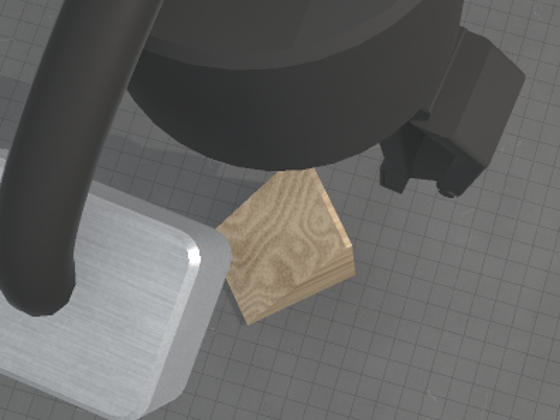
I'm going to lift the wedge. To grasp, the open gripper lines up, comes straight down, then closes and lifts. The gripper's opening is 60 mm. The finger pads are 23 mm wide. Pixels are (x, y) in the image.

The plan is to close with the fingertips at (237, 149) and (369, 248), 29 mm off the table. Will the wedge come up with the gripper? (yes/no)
yes
